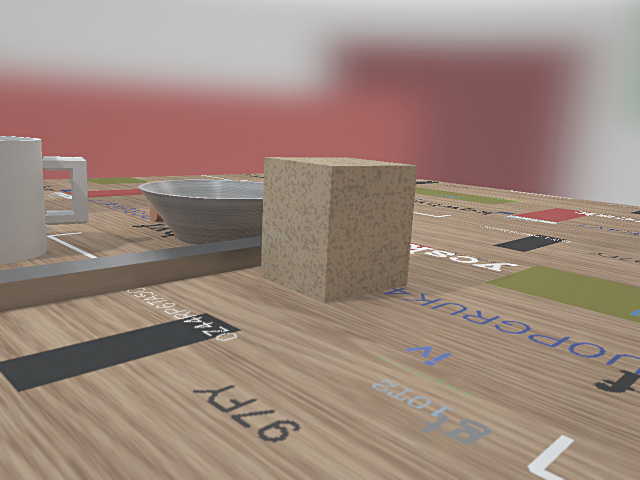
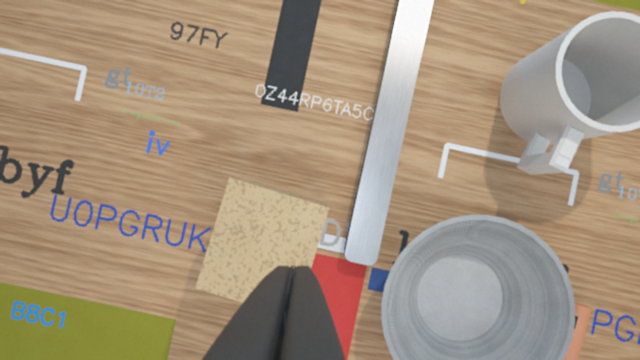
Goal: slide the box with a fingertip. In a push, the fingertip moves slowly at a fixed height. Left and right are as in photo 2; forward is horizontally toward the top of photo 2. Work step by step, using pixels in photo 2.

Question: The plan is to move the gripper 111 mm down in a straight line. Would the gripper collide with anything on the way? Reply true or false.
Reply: Path of the gripper's tip: (293, 280) to (305, 236)
Height above the table: 204 mm to 93 mm
Nothing is in the way.
Answer: false
